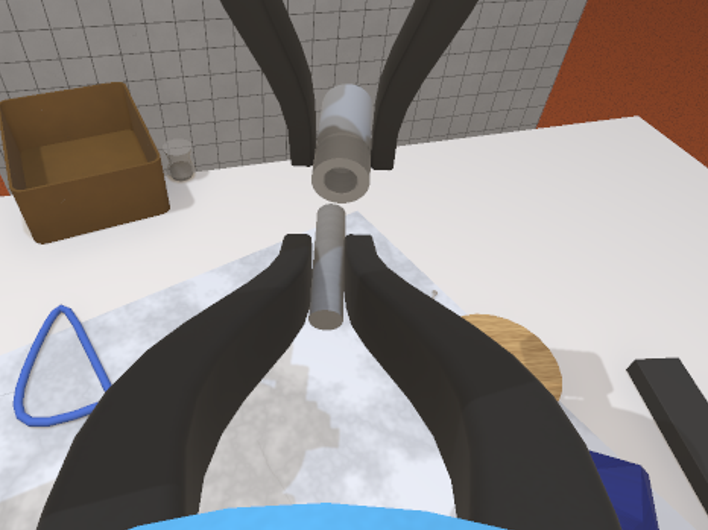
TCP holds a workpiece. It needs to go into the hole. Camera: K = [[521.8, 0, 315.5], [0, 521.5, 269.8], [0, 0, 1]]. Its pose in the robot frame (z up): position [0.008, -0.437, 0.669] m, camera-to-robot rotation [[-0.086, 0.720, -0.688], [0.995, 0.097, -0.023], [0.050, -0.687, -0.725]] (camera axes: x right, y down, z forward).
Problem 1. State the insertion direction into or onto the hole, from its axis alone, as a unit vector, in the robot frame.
[-1.00, 0.00, 0.07]
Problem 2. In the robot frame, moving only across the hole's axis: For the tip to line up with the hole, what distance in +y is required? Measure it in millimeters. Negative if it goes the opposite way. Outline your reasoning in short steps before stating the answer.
Move right ≈ 1.9 mm, along [0.00, 1.00, 0.00]
Move away from the camera ≈ 3.9 mm, along [-0.07, 0.00, -1.00]
y: 1.9 × 1.0 + 3.9 × 0.0 = 1.9 mm
Final answer: 1.9
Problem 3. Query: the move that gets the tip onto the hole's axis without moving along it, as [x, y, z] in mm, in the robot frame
[-0.3, 1.9, -3.9]
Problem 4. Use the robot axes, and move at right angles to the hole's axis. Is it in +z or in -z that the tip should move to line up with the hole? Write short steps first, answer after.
Move right ≈ 1.9 mm, along [0.00, 1.00, 0.00]
Move away from the camera ≈ 3.9 mm, along [-0.07, 0.00, -1.00]
z: 1.9 × 0.0 + 3.9 × -1.0 = -3.9 mm
Final answer: -z
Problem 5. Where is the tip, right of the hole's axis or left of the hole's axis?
Left
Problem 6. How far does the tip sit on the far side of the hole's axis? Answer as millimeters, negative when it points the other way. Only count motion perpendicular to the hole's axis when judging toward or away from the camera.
-3.9
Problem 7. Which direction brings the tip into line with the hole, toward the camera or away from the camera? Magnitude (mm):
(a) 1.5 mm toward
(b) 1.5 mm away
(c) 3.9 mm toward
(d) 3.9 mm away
d
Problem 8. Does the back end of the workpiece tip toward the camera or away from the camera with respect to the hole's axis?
Toward
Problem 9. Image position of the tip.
[331, 214]
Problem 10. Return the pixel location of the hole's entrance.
[340, 181]
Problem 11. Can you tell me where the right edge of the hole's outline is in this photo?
[357, 183]
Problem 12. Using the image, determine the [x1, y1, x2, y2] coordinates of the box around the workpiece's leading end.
[317, 203, 345, 225]
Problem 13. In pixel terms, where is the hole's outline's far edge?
[339, 194]
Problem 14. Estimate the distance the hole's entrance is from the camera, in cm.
18.2 cm
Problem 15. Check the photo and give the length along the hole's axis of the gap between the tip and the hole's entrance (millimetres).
20.5
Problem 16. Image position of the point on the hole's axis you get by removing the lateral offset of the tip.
[336, 224]
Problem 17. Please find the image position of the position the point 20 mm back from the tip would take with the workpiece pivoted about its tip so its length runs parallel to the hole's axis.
[326, 263]
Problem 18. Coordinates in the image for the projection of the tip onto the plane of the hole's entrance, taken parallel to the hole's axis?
[335, 172]
